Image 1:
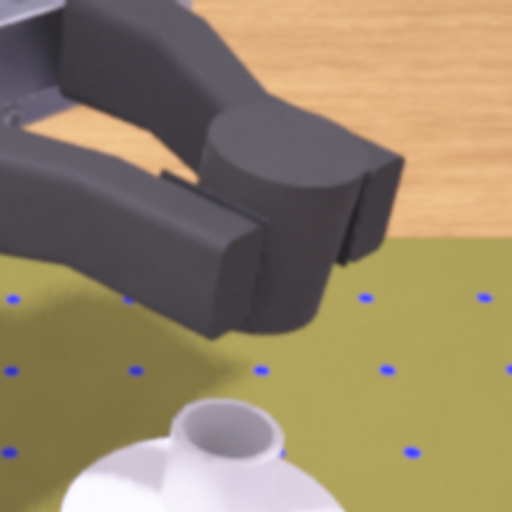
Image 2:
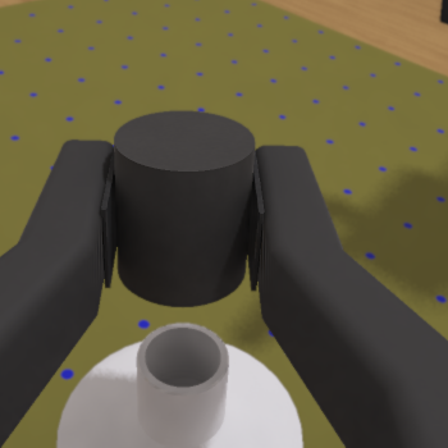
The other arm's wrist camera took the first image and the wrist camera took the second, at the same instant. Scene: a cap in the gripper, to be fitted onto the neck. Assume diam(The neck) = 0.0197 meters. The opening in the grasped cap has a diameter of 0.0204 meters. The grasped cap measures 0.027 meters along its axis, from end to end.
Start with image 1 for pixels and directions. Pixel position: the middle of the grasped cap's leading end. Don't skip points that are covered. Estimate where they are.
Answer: [246, 292]

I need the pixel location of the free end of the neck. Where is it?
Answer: [228, 430]

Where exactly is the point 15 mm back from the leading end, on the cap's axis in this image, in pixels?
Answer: [268, 212]

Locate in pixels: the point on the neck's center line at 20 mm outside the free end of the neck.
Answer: [247, 334]

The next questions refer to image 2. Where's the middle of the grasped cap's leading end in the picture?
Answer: [181, 266]

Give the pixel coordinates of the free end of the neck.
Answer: [183, 356]

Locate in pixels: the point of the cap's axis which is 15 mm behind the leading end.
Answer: [183, 197]

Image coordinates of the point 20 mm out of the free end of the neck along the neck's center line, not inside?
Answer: [185, 285]

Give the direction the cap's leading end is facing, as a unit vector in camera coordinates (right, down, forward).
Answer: [-0.03, 0.90, 0.43]

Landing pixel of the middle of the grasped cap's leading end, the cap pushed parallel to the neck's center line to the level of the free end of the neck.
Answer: [179, 364]

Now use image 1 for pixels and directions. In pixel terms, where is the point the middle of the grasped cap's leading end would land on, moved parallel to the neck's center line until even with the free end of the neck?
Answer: [220, 422]

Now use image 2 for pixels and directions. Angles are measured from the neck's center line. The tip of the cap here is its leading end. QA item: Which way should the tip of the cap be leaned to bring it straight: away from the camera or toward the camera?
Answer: The tip should be leaned 4.9° away from the camera.

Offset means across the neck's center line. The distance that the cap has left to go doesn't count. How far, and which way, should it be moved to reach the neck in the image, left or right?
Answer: 0.8 mm right

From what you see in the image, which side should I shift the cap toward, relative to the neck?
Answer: The right

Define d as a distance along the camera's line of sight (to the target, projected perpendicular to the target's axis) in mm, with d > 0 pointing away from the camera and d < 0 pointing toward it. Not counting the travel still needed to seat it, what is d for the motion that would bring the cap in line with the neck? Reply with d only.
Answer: 2.3

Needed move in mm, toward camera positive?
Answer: -2.3 mm
